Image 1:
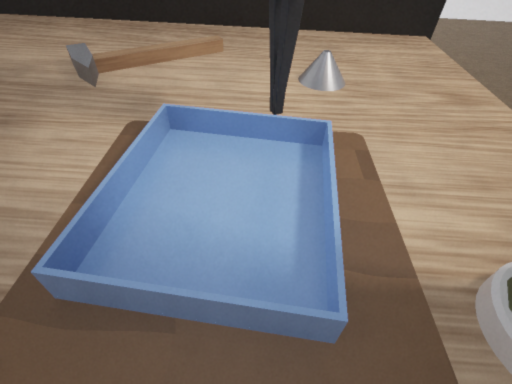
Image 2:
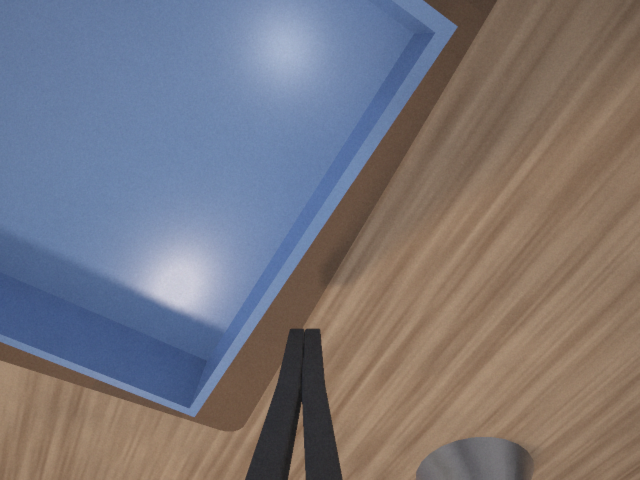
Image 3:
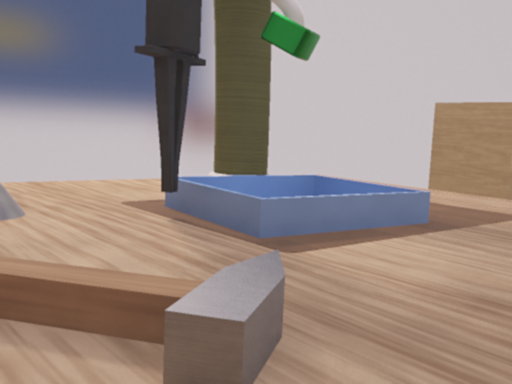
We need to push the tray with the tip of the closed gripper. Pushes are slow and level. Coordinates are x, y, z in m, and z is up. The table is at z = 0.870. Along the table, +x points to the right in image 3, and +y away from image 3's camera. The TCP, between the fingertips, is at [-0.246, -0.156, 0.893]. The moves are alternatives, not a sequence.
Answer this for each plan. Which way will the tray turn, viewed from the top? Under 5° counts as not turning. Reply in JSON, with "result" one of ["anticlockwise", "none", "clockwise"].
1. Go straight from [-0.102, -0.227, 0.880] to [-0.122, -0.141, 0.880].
{"result": "none"}
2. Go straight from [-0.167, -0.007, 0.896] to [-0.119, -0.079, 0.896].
{"result": "clockwise"}
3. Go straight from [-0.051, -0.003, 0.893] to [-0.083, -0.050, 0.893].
{"result": "none"}
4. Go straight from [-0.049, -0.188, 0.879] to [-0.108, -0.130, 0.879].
{"result": "none"}
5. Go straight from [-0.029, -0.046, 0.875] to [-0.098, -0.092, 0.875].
{"result": "none"}
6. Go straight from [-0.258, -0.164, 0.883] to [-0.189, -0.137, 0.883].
{"result": "none"}
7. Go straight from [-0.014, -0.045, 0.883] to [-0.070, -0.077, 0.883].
{"result": "none"}
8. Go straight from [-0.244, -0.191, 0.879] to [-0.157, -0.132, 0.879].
{"result": "none"}
